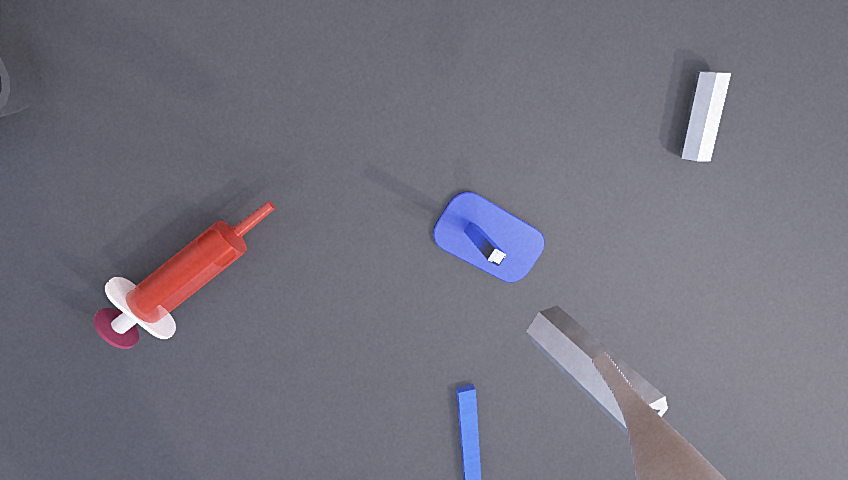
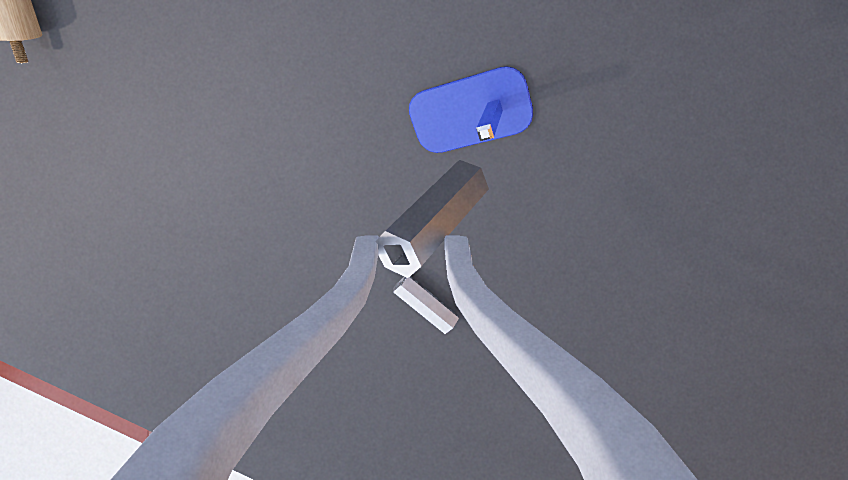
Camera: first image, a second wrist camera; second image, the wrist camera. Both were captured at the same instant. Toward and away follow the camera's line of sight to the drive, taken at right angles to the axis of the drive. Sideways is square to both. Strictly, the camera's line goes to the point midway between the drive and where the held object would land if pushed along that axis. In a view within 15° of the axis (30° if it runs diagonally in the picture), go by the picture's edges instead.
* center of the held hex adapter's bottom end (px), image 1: [544, 323]
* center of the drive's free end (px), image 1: [498, 258]
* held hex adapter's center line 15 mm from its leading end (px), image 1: [575, 352]
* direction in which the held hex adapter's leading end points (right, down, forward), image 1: [-0.47, -0.47, 0.75]
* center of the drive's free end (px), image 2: [484, 134]
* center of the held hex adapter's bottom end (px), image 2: [468, 180]
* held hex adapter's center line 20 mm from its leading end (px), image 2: [438, 211]
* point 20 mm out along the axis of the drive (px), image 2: [477, 151]
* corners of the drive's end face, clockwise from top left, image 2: [477, 129], [488, 126], [492, 138], [480, 141]
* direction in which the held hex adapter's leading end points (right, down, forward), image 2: [0.51, -0.55, 0.66]
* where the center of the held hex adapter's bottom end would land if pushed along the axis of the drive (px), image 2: [488, 127]
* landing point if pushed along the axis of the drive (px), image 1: [491, 261]

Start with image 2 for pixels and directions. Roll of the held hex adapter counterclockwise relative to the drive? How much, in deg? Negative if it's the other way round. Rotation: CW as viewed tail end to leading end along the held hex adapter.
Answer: 3

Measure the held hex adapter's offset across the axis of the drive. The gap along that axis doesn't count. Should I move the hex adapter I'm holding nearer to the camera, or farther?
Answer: I should move it farther.

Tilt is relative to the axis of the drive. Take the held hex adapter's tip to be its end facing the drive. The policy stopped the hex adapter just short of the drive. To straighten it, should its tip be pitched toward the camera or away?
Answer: Its tip should be pitched away from the camera.

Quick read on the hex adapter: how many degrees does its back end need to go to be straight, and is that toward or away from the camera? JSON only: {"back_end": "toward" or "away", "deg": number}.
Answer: {"back_end": "toward", "deg": 12}
